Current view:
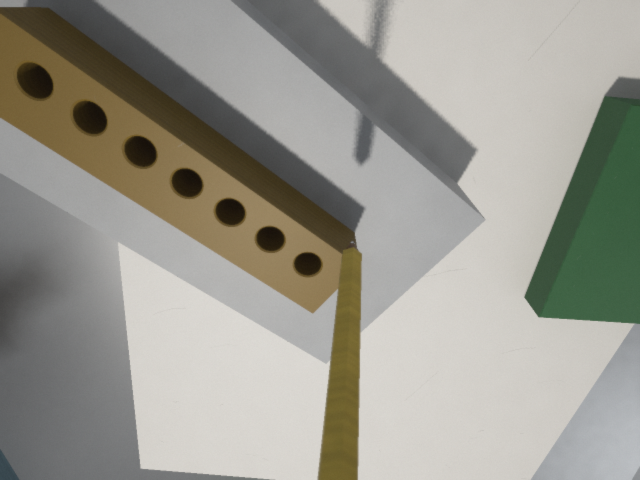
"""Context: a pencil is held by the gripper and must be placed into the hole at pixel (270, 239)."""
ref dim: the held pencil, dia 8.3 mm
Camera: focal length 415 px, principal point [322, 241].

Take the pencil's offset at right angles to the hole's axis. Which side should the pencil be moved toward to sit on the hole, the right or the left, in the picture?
left
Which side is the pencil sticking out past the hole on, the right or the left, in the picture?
right
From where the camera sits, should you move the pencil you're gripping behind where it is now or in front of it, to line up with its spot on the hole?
Behind
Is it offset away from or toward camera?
Toward
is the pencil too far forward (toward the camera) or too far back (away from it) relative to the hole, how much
too far forward, 5.4 mm
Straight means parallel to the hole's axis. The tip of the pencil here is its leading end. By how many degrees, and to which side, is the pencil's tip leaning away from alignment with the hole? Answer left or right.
6 degrees, right
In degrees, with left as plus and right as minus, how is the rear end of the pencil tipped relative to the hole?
+6°
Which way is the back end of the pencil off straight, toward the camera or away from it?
Toward the camera, by 2°.
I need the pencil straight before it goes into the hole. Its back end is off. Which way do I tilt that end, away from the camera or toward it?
Away from the camera.
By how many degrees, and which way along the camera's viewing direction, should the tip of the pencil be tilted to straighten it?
2° toward the camera
